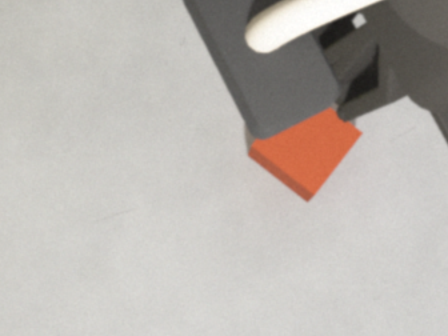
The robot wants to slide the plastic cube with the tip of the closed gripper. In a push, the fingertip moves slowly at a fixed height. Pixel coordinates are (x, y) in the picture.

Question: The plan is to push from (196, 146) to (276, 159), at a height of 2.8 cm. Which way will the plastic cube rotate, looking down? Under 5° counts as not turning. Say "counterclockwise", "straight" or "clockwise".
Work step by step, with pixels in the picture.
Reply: In the picture, it goes mostly right.
The center of mass is at (303, 144).
The push's line passes below the center of mass.
Pushing right, below the center of mass, turns it counterclockwise.
Answer: counterclockwise
